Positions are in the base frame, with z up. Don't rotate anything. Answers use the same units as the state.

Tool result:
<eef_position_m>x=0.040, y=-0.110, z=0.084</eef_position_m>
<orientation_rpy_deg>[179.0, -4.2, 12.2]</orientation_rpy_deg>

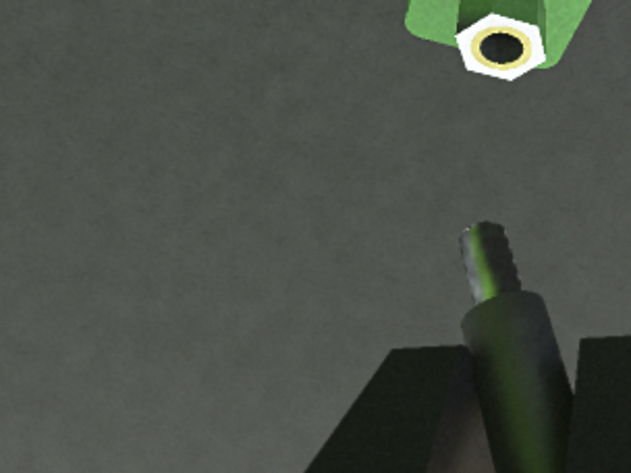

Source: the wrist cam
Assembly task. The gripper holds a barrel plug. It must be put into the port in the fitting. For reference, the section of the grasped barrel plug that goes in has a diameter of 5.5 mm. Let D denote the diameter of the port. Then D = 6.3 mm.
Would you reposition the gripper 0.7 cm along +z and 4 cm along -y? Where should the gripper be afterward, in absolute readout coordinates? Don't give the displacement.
x=0.040, y=-0.150, z=0.091
